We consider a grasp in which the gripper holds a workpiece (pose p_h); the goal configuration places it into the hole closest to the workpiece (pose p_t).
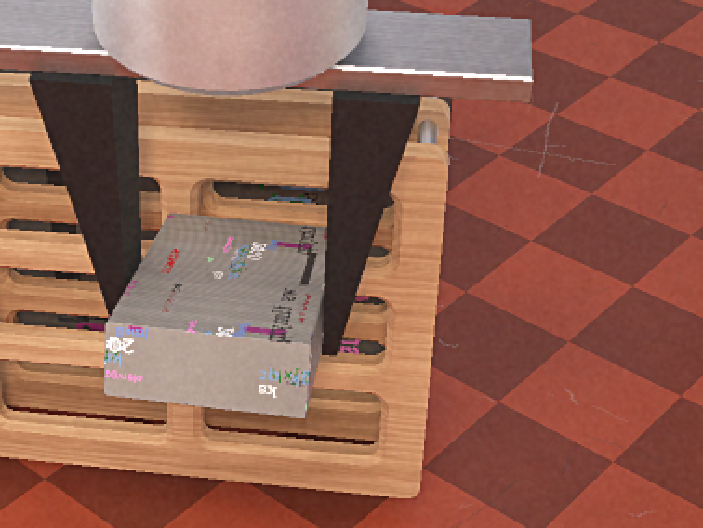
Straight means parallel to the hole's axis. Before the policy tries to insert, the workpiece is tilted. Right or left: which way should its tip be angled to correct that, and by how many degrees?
Left, 4 degrees

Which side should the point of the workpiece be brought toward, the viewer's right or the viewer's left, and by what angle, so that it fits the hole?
The viewer's left, 4°

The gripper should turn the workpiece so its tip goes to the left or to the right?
So the tip goes to the left.

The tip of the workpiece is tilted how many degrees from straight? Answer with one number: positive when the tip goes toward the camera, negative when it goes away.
-15°

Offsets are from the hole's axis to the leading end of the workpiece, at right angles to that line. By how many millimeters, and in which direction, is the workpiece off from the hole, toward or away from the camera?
5.3 mm away from the camera

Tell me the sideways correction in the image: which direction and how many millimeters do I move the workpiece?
Right, 9.5 mm

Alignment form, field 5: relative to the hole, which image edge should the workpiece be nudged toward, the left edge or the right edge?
Right edge
